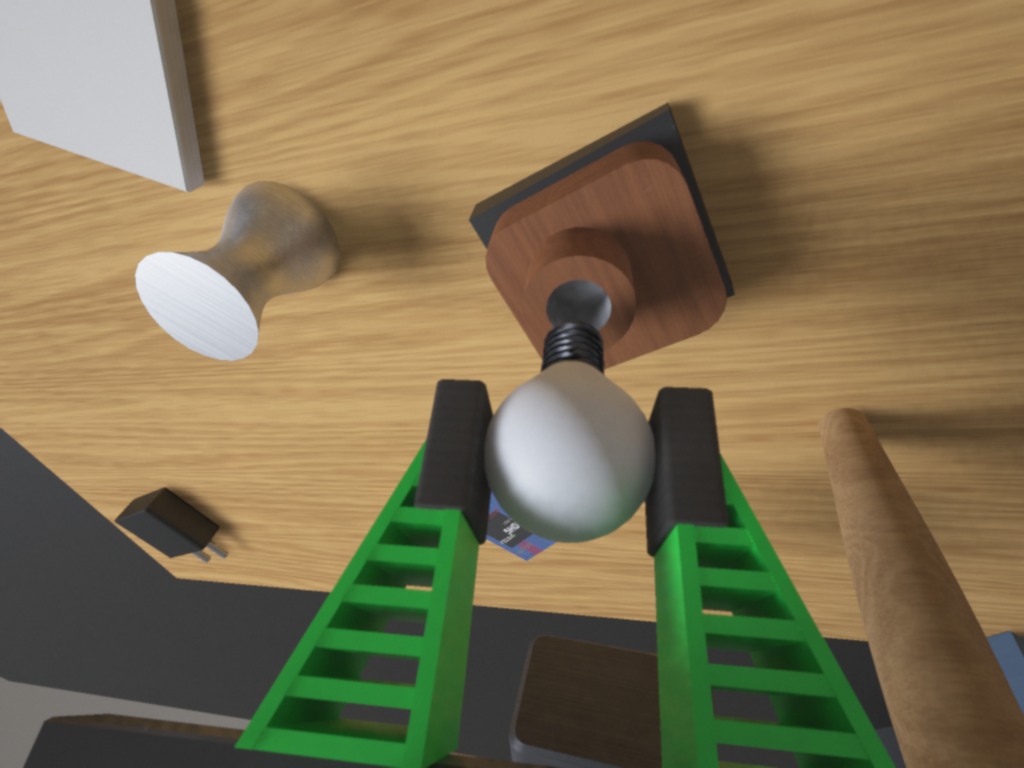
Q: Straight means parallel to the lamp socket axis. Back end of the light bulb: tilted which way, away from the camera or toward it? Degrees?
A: Away from the camera, 6.4°

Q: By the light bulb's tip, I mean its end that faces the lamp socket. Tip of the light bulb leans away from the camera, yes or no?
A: No

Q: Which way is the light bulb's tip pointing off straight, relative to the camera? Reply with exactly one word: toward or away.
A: toward

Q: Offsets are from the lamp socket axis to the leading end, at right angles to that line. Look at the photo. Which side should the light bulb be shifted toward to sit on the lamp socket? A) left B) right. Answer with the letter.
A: B

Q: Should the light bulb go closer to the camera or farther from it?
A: Closer

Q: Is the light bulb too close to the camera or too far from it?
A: Too far
